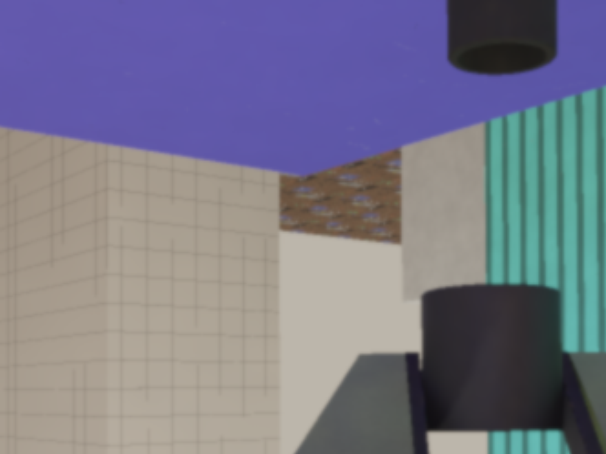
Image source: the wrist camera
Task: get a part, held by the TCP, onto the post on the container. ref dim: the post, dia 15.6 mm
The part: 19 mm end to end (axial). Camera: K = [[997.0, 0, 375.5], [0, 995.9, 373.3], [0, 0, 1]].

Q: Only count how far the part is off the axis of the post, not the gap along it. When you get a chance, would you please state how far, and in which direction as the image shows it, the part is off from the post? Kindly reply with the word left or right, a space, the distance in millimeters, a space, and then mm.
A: left 1.9 mm
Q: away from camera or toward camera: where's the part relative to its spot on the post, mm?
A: toward camera, 2.5 mm
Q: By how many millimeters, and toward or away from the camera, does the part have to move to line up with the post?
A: 2.5 mm away from the camera.
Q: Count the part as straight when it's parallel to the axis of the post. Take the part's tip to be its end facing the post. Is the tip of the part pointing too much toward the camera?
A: No
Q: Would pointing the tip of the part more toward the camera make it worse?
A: No
